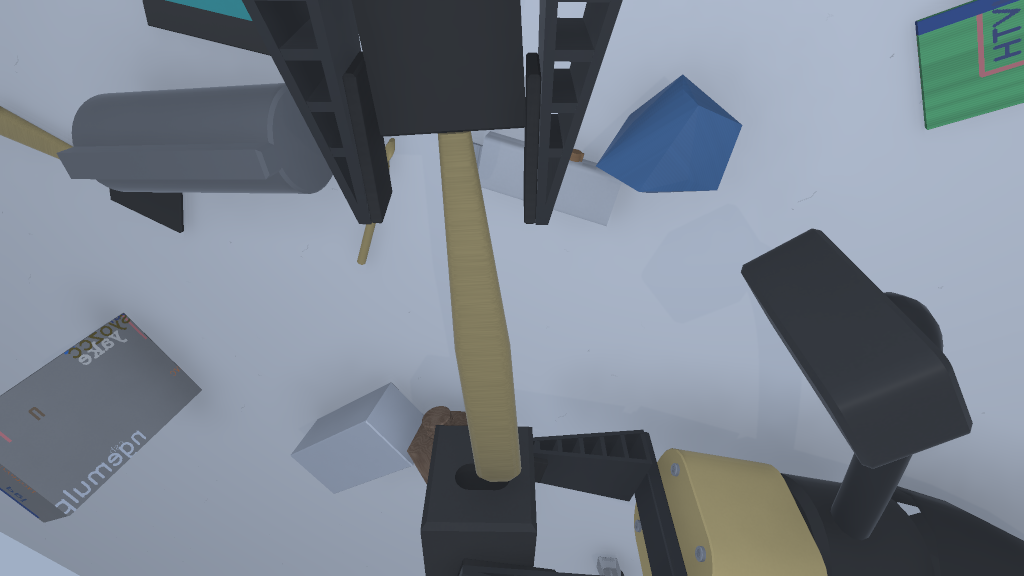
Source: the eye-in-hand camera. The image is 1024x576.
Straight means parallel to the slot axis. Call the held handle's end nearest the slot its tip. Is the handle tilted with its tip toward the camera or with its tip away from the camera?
It's tilted 2° with its tip away from the camera.
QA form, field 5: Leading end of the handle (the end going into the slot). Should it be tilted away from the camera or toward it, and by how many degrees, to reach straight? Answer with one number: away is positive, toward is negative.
-2°
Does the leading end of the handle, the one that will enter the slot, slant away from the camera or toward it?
away
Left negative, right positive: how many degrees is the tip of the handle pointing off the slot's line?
5°
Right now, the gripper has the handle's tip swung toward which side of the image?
Right
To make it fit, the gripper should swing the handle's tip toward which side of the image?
Left
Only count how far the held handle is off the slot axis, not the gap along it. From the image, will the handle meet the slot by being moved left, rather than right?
Yes
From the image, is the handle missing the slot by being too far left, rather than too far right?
No
